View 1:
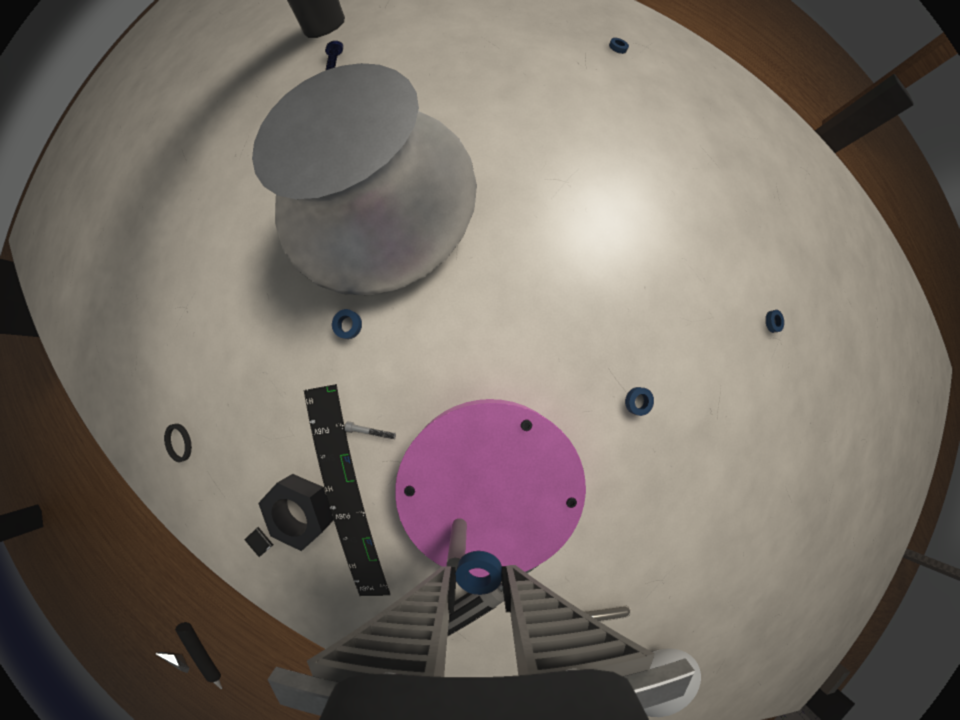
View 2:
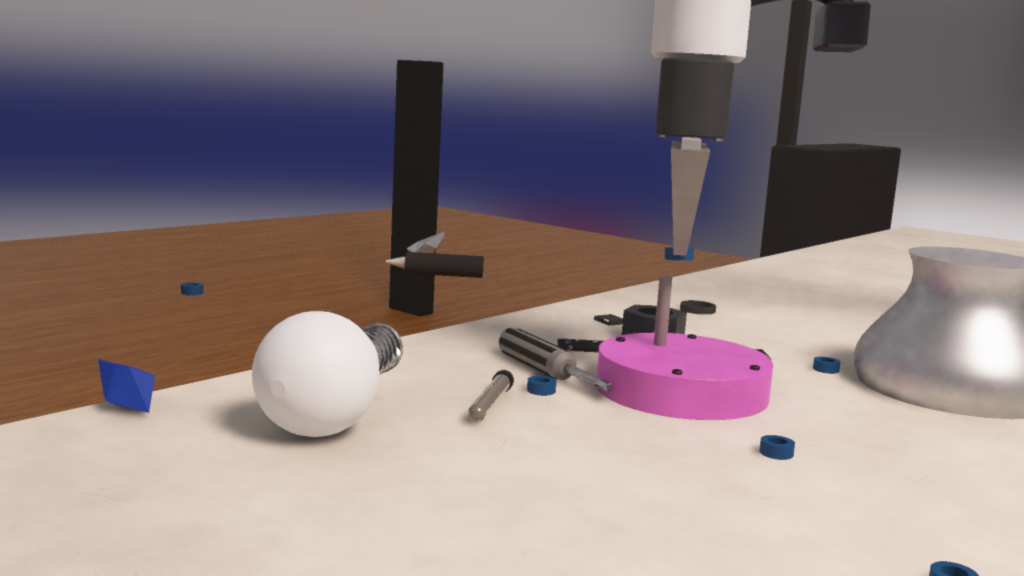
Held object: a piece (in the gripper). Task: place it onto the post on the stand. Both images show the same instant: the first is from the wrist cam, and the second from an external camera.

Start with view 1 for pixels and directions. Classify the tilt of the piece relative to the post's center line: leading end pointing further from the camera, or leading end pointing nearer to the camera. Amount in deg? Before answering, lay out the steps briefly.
If it were straight, the piece would be seen about 32° from end-on
It's seen about 37° from end-on
Its tail end leans 37 - 32 = 5° further from the camera, so its leading end points nearer to the camera
Answer: Nearer, 5°

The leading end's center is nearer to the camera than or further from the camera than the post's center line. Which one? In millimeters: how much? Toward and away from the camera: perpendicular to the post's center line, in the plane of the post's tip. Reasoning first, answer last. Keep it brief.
View 1: leading end at (479, 567), post at (455, 565)
View 2: leading end at (679, 259), post at (665, 276)
Let g be the gap along the axis, d the offset away from view 1's camera, and s the offset to the right in view 1
s ≈ 9.5 mm
In view 1 it looks 0.2 mm out along the axis: 0.53 g + 0.85 d - 0.05 s = 0.2
In view 2 it looks 10.5 mm out along the axis: 0.98 g + 0.01 d - 0.18 s = 10.5
Solving: g = 12.5 mm, d = -7.0 mm
Answer: Nearer, 7.0 mm

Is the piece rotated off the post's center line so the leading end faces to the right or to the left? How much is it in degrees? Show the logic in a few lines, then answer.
Leading end at (479, 567)
10 mm back along its center line: (477, 583)
If it were straight, that would be at (480, 582)
The difference has a component of 2.9 px to the left
At about 2.88 px/mm, that's 2.9 / 2.88 = 1.0 mm
Its tail end leans asin(1.0 / 10) = 6° that way, so its leading end points to the right
Answer: Right, 6°
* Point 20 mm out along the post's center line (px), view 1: (453, 592)
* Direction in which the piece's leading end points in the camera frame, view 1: [0.09, -0.05, 1.00]
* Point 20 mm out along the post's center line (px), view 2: (668, 243)
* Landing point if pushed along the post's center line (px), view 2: (677, 280)
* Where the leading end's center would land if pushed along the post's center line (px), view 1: (479, 552)

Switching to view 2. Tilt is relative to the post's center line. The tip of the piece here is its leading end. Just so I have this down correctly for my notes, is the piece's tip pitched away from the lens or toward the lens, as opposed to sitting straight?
Toward
